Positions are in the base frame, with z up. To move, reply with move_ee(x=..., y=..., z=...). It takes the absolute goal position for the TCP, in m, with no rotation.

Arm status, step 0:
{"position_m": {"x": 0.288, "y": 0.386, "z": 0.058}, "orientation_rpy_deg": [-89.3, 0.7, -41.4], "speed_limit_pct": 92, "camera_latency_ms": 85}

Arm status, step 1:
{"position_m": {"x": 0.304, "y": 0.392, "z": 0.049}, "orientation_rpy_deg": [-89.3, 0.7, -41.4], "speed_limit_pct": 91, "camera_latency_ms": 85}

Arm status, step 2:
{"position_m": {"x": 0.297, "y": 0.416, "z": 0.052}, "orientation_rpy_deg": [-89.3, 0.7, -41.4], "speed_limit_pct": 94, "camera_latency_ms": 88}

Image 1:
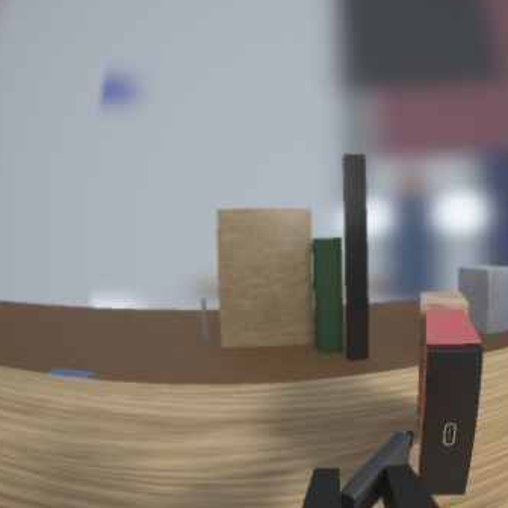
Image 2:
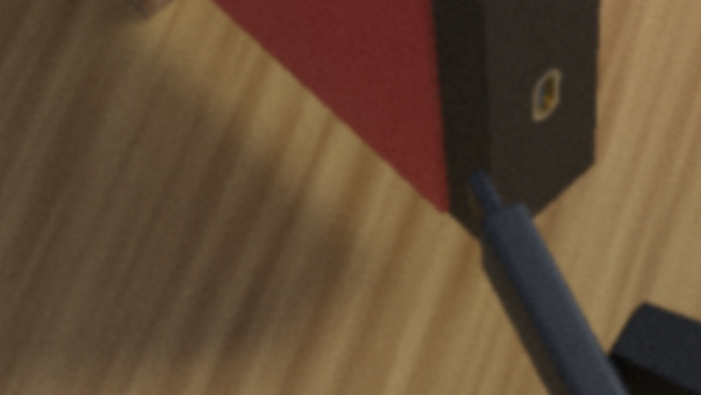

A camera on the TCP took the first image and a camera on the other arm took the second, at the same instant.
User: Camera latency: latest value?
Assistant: 88 ms
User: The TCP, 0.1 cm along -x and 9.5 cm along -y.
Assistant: move_ee(x=0.296, y=0.321, z=0.052)
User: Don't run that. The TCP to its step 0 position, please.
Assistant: move_ee(x=0.288, y=0.386, z=0.058)
